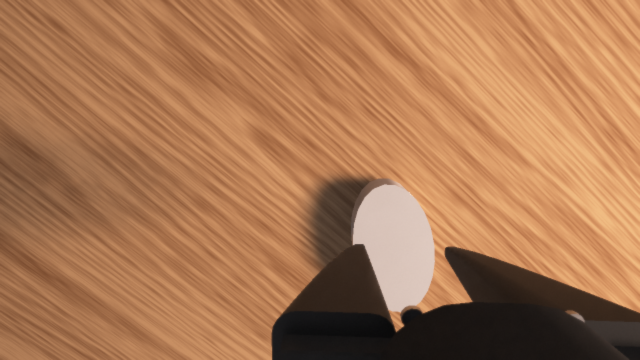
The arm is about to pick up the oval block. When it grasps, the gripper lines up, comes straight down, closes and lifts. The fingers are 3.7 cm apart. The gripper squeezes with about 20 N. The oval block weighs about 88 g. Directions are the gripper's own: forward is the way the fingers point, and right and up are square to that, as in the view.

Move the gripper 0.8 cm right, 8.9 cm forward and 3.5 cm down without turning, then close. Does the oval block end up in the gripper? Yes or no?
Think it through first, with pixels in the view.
Open fingertips: [359, 241] and [407, 242]
Their height above the table: 0.9 cm
Way in: a finger hits the oval block at [412, 251].
Answer: No
